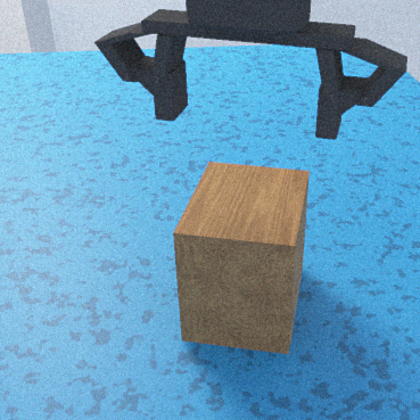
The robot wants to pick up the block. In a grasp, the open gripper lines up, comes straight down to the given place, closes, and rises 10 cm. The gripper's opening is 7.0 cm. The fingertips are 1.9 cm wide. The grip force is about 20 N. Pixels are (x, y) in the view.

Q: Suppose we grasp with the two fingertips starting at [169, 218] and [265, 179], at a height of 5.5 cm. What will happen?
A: It slips out as the fingers close.
